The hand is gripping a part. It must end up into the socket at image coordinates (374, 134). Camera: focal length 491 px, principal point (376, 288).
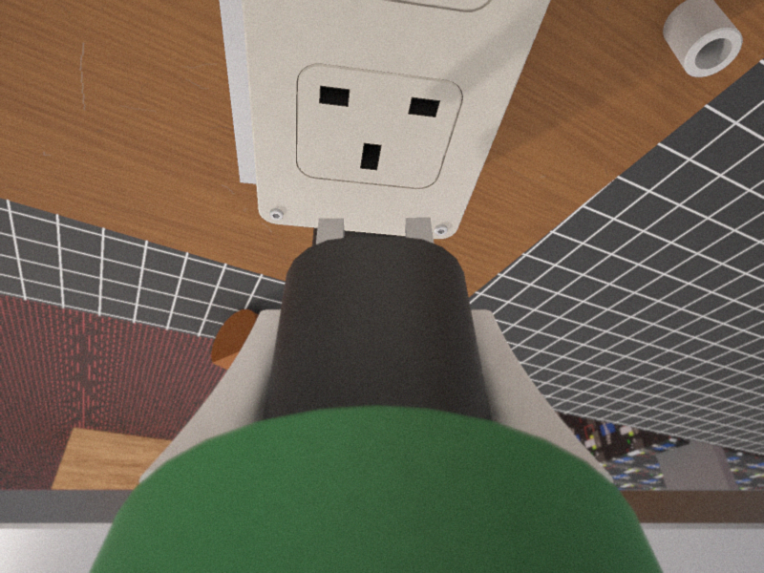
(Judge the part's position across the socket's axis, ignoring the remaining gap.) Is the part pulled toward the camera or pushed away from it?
pushed
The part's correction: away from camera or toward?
Toward the camera.
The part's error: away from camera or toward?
Away from the camera.
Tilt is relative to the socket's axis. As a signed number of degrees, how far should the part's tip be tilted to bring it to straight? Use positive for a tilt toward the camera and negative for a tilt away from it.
+8°
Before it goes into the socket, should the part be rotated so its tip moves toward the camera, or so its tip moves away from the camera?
It should be rotated so its tip moves toward the camera.
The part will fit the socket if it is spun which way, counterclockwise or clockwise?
clockwise
